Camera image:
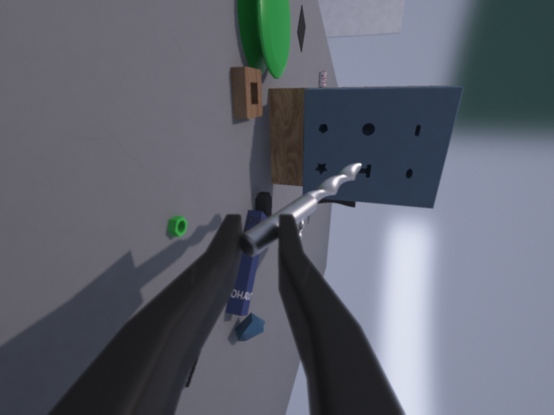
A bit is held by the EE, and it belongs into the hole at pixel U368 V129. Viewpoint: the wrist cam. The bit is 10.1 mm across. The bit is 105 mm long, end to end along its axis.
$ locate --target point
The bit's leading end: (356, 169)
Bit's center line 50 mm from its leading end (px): (317, 196)
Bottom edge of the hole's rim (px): (367, 135)
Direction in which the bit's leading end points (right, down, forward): [0.61, -0.39, 0.69]

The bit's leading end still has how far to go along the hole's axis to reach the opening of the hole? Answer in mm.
Unclear from nearly end-on: roughly 61 to 88 mm. A side view would help.
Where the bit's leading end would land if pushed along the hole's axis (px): (358, 144)
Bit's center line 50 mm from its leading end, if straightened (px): (353, 199)

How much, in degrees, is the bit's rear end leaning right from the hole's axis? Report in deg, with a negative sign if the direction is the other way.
-22

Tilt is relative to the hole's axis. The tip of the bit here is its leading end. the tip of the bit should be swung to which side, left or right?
left

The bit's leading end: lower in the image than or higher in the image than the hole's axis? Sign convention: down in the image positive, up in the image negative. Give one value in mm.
+13.5

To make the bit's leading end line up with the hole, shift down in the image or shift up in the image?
Up

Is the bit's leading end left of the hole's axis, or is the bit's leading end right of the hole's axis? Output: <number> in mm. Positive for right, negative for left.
-6.7

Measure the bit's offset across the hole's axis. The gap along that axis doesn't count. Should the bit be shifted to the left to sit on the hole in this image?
No

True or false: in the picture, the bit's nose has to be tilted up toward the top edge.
False

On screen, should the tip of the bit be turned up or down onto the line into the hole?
down
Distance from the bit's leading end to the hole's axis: 15.1 mm
